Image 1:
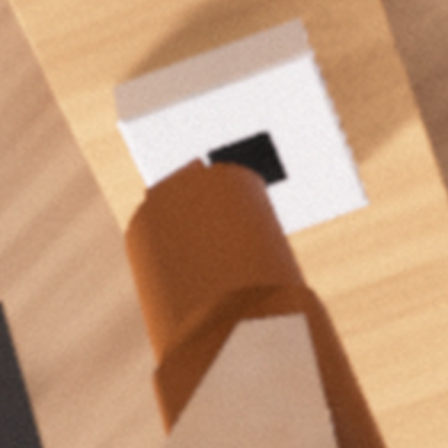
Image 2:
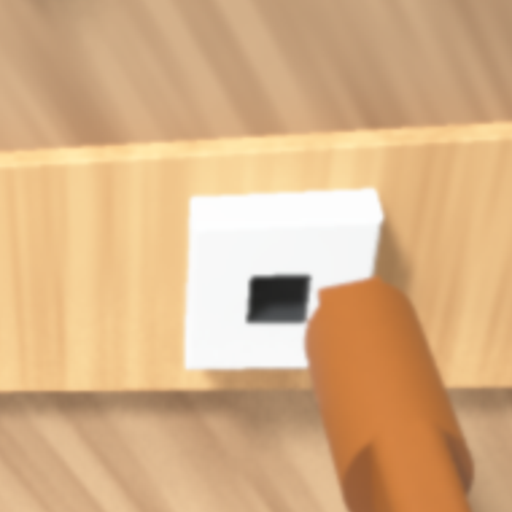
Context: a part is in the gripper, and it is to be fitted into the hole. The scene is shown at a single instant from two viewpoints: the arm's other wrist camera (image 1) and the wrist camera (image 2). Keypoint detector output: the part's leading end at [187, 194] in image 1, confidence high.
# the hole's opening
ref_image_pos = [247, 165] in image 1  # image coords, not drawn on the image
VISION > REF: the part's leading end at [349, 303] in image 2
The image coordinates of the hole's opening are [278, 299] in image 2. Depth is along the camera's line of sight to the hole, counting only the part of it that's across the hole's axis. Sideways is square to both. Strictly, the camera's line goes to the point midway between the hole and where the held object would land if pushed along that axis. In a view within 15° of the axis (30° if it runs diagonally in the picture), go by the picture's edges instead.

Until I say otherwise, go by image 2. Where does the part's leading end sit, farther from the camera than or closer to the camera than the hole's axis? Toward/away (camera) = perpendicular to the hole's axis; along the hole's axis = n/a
Closer
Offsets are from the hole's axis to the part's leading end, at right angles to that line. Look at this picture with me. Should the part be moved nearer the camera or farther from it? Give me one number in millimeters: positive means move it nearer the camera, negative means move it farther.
-3.5 mm
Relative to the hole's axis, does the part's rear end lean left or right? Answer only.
Right
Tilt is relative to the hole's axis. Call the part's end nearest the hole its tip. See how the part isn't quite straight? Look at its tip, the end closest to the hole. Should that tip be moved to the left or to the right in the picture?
Right
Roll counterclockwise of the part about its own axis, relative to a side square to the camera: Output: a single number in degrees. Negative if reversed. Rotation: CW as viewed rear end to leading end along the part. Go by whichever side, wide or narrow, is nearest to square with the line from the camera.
-10
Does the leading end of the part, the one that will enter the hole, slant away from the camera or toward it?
toward
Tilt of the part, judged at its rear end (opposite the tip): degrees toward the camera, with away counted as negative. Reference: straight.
-6°
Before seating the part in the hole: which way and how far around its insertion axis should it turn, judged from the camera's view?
clockwise 10°
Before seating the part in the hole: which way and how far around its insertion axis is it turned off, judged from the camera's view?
counterclockwise 10°
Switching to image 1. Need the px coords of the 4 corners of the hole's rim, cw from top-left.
[203, 151], [269, 127], [290, 179], [226, 203]
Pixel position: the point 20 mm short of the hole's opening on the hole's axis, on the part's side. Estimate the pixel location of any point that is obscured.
[280, 300]
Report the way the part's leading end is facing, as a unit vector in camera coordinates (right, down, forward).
[-0.21, -0.48, 0.85]
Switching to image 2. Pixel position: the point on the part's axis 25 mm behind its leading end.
[408, 488]
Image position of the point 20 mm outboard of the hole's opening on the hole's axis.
[293, 413]
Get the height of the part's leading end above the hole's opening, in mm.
8.9 mm
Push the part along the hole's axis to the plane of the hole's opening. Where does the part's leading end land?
[339, 257]
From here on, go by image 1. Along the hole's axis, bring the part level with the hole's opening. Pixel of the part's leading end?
[176, 137]
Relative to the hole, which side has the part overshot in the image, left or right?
Left
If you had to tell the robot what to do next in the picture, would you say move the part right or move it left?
I'd say move it right.
